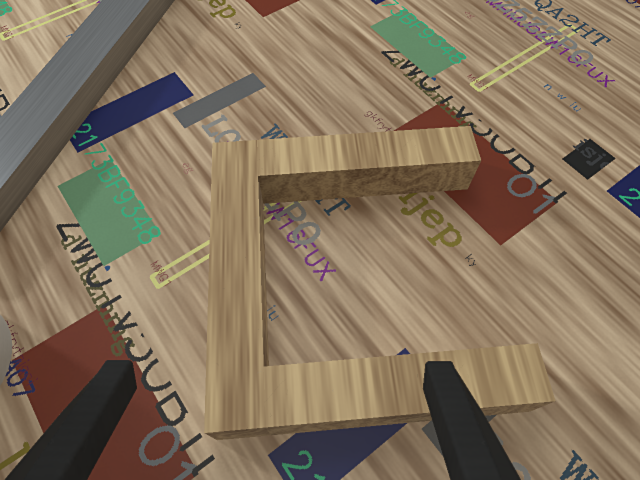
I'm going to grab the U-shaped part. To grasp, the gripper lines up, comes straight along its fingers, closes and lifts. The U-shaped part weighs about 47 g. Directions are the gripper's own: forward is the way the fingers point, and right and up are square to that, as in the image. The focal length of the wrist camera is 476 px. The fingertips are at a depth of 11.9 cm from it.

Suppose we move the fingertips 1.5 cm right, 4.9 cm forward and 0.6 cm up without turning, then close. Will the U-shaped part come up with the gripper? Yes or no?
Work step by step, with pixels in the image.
Open fingertips: (229, 269) and (440, 269)
Their height above the table: 0.8 cm
Way in: a finger hits the U-shaped part at (207, 309).
Answer: No
